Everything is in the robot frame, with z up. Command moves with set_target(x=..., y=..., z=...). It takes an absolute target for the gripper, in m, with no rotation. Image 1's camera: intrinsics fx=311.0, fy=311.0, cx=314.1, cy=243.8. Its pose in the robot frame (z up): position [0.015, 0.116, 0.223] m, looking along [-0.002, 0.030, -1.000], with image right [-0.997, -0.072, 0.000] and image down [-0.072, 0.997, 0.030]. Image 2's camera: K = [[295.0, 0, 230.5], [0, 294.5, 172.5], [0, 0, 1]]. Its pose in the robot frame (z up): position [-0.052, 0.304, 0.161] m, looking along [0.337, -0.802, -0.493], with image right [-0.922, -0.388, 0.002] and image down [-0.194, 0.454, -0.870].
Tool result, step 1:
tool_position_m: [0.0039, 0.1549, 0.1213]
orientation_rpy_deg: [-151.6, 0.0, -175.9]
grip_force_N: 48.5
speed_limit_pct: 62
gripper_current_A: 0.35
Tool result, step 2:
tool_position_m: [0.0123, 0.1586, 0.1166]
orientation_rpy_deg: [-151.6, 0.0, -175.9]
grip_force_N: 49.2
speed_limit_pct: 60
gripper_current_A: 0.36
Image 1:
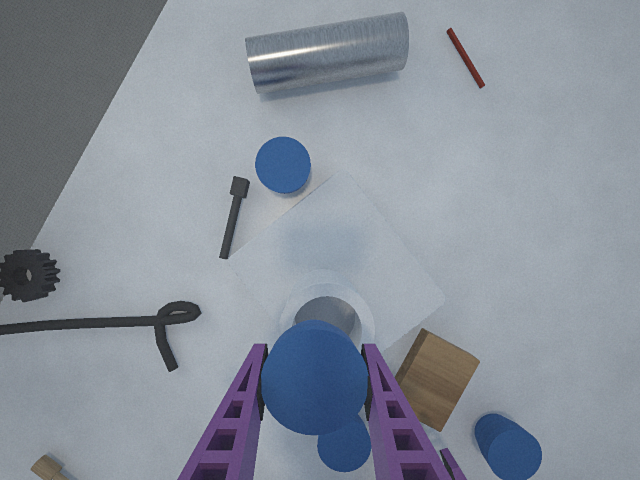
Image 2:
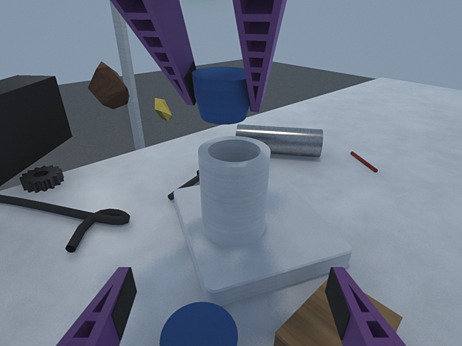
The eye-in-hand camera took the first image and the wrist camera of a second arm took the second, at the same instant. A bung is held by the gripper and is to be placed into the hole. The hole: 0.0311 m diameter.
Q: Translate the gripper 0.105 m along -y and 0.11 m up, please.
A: set_target(x=0.0123, y=0.0536, z=0.2266)
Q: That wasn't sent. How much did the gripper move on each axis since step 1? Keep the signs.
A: [0.0084, 0.0037, -0.0047]
